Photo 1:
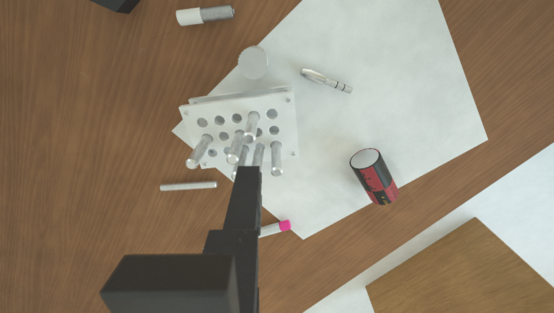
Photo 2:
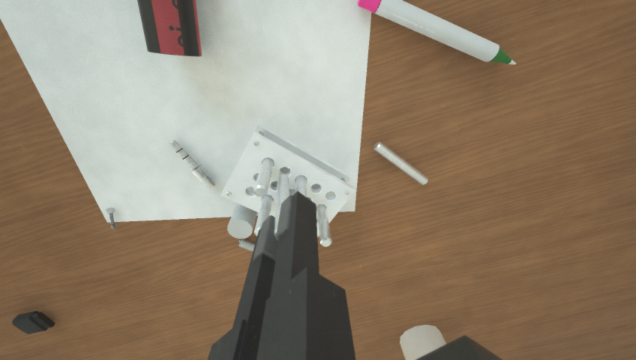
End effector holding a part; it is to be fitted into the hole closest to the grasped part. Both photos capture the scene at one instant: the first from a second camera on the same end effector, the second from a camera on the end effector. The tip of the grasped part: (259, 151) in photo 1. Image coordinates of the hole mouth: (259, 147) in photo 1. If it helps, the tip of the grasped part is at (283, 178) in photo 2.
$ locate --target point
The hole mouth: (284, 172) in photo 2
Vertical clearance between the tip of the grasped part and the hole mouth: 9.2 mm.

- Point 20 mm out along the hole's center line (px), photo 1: (258, 158)
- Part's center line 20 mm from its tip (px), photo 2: (283, 190)
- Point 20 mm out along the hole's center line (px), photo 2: (283, 184)
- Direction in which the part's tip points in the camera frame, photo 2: [-0.12, -0.46, 0.88]
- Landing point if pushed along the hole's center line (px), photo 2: (283, 173)
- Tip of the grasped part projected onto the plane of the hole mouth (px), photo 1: (259, 146)

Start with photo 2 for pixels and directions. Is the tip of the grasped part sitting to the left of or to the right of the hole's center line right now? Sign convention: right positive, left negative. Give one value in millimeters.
-0.7
